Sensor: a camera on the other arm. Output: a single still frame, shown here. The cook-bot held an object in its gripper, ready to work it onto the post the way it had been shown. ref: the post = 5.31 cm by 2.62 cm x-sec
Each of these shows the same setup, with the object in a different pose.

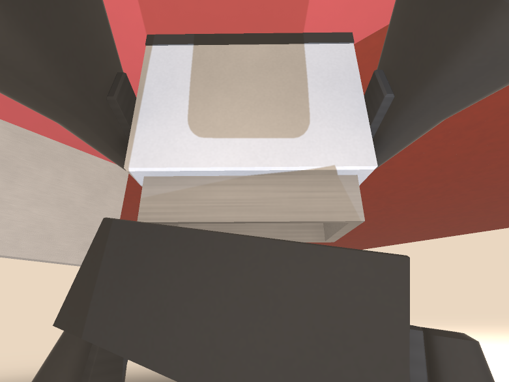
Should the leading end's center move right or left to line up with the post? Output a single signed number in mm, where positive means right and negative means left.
0.3
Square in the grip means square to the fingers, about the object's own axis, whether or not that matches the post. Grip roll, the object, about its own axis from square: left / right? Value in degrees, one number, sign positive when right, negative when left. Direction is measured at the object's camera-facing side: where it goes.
0
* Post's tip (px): (250, 233)

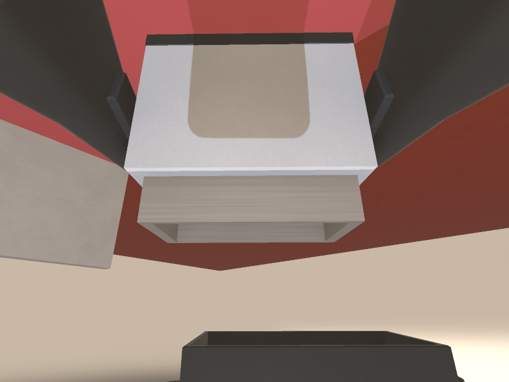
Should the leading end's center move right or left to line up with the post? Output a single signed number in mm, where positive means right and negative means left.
-13.1
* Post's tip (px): (250, 233)

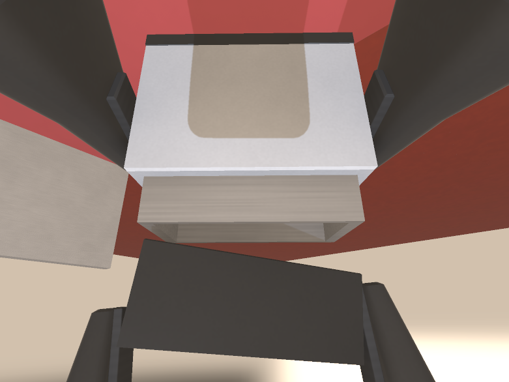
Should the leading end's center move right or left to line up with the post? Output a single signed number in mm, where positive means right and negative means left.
1.4
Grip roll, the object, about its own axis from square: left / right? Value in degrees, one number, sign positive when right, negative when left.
17
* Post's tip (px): (250, 233)

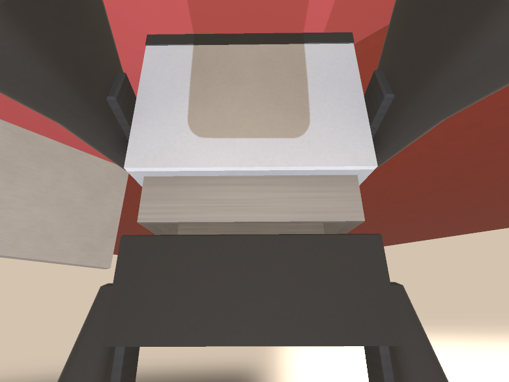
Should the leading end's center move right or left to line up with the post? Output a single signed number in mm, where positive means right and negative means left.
0.0
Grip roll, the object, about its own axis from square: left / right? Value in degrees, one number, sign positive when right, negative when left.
0
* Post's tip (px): (250, 233)

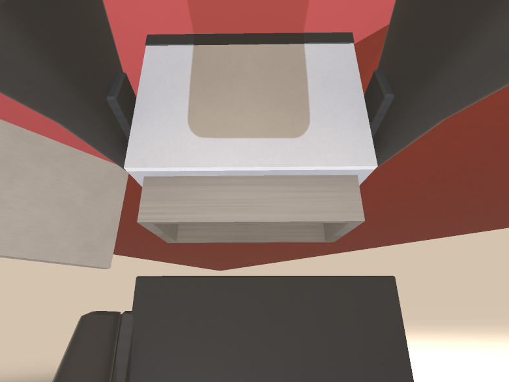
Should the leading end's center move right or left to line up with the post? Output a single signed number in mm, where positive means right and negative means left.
-2.5
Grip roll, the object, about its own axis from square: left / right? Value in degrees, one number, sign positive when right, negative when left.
-20
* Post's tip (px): (250, 233)
